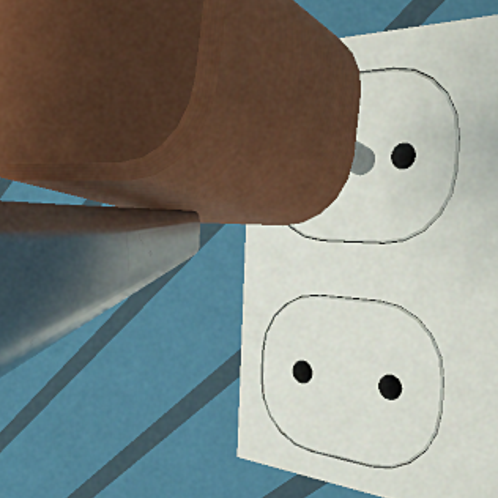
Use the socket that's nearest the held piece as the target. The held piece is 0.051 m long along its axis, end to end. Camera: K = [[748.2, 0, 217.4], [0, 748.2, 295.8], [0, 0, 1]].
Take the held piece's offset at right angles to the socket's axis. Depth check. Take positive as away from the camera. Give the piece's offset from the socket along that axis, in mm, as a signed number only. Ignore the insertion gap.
-5
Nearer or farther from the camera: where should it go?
farther
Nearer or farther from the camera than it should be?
nearer
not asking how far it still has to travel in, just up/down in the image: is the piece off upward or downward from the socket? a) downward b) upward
a
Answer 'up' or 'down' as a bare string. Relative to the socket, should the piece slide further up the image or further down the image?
up
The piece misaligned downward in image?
Yes
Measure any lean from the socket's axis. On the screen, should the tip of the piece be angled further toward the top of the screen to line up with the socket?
Yes
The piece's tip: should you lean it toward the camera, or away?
toward
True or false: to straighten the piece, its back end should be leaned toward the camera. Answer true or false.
false
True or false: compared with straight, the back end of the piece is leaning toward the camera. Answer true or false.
true
